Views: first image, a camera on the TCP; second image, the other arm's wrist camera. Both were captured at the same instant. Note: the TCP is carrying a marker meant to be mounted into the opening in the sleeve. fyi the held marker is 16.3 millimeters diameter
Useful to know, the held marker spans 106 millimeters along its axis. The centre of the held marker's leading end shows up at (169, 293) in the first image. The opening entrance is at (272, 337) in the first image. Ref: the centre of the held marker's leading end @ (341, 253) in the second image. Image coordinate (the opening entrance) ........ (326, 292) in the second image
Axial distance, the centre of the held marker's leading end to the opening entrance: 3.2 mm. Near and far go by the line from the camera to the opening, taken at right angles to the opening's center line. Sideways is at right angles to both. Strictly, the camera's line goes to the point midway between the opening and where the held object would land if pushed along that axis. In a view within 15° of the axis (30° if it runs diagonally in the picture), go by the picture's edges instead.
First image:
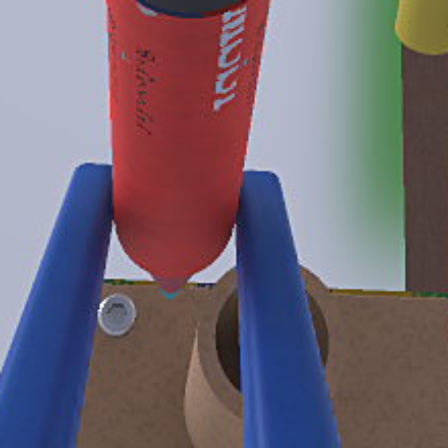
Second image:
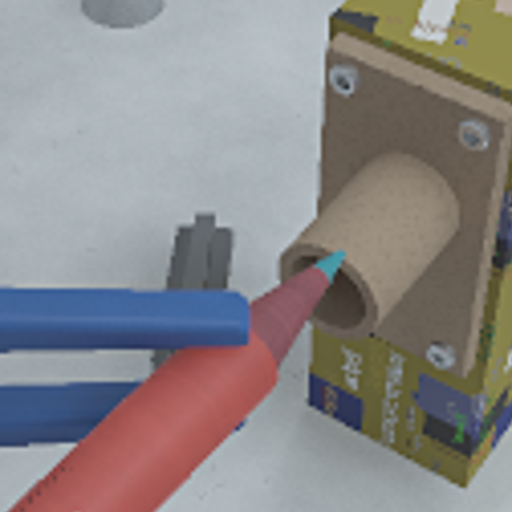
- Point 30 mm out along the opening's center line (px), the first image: (297, 260)
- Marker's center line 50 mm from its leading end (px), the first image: (178, 152)
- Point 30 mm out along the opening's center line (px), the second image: (238, 391)
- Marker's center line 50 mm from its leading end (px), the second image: (173, 421)
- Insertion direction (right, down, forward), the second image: [0.56, -0.55, 0.62]
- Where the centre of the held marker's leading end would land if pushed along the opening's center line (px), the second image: (350, 243)
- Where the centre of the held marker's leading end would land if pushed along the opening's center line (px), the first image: (168, 301)

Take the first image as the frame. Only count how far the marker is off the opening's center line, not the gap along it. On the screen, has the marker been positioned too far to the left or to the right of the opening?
It has been positioned too far to the left.

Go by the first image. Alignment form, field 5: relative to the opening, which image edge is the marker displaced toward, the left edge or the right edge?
Left edge

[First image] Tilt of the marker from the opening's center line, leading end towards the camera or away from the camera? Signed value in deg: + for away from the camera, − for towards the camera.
2

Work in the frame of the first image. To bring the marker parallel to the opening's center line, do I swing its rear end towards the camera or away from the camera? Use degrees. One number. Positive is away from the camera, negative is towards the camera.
2

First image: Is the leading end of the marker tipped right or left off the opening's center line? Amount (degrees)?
Right, 1°

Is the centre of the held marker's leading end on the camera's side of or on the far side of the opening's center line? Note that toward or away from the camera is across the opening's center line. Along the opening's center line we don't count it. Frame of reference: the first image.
Far side

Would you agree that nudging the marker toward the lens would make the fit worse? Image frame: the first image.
No
